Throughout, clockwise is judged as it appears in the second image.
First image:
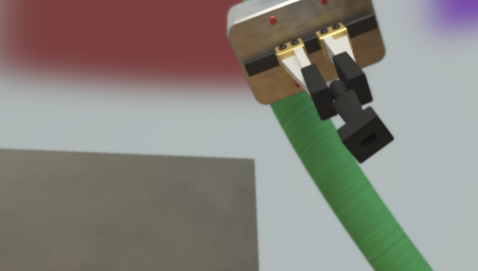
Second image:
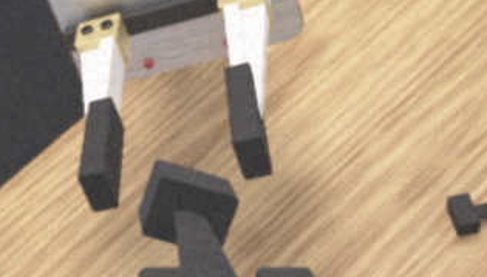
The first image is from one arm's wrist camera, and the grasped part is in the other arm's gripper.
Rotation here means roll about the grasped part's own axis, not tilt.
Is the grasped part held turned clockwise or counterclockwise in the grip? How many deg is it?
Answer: 17 deg clockwise

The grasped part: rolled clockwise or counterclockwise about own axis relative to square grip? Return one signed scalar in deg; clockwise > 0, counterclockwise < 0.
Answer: 17
